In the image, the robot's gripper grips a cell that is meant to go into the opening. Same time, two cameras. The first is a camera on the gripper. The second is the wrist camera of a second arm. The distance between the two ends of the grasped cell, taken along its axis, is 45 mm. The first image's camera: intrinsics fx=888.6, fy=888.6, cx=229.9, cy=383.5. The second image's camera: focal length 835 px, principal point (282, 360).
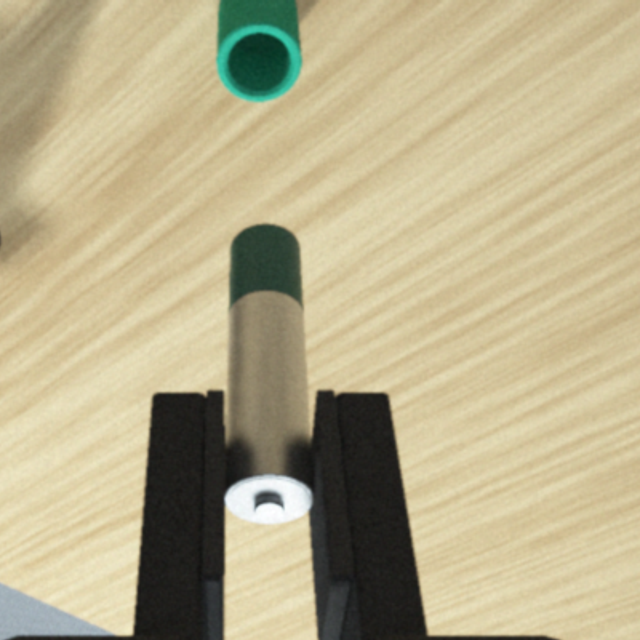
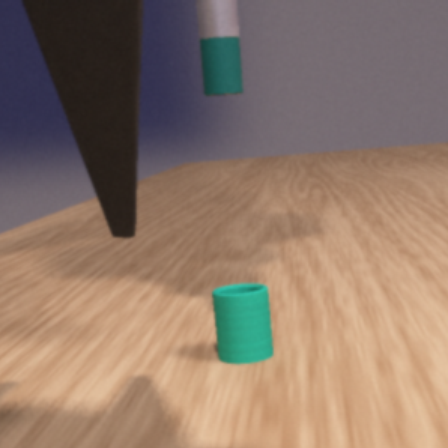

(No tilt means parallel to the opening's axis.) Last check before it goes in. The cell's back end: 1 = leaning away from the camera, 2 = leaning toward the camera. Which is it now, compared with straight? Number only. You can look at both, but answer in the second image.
2
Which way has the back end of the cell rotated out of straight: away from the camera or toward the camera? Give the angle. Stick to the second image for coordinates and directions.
Toward the camera, 2°
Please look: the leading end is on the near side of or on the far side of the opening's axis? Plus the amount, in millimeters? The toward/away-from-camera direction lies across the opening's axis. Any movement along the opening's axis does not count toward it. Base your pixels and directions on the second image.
0.5 mm to the near side
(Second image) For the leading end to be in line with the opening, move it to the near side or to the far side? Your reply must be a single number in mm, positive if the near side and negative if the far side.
-0.5
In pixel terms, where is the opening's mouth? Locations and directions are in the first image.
(259, 64)
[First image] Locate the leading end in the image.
(265, 249)
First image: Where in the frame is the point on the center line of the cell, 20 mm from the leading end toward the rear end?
(266, 349)
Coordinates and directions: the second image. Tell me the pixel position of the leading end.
(223, 95)
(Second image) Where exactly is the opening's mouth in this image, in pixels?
(239, 288)
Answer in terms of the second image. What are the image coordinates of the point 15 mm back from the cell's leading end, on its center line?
(219, 35)
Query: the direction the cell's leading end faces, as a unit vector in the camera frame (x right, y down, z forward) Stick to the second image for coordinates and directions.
[0.06, 0.95, 0.30]
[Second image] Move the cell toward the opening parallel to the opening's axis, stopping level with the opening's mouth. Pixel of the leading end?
(241, 288)
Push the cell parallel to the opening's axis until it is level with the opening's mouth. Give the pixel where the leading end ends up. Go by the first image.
(259, 68)
